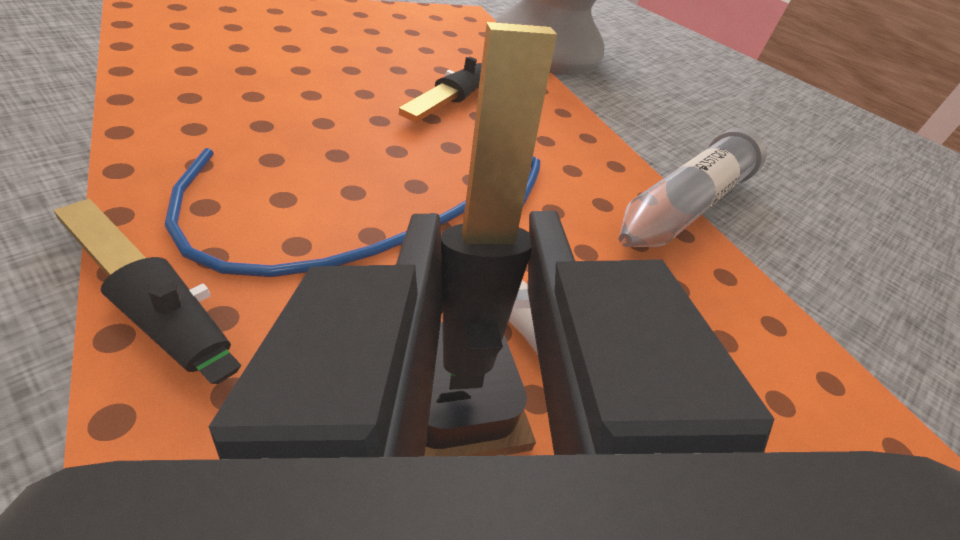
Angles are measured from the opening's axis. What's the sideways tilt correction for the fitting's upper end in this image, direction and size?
Right, 5°

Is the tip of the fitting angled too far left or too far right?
Too far right

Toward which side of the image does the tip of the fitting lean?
Right

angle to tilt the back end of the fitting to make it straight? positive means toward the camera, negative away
+4°

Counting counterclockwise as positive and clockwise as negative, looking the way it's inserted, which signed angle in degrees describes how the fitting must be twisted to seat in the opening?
7°

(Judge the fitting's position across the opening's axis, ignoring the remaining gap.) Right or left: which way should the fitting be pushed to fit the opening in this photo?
It should be pushed to the left.

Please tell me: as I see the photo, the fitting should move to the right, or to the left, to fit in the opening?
To the left

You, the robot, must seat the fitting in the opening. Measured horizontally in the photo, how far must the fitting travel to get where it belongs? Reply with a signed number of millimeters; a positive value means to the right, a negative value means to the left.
-2.3 mm

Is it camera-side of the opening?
No.

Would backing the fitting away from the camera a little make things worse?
Yes
